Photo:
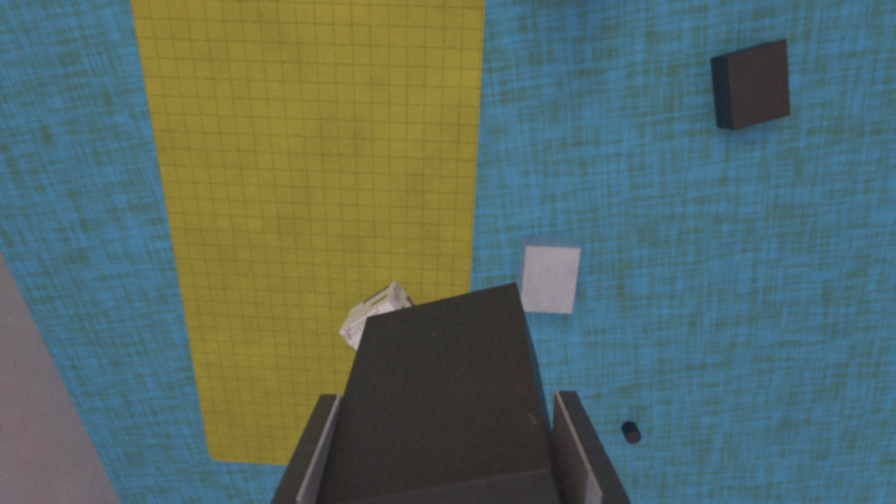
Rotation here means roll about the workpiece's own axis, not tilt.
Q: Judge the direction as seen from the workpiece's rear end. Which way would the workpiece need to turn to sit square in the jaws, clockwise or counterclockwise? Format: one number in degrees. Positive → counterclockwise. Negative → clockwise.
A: -16
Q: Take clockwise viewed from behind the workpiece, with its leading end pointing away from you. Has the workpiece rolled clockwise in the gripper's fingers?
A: no
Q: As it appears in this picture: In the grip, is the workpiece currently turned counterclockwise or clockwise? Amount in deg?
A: 16° counterclockwise
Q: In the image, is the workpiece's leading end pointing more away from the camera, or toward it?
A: away
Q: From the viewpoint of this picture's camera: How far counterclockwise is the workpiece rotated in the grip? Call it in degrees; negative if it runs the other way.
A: 16
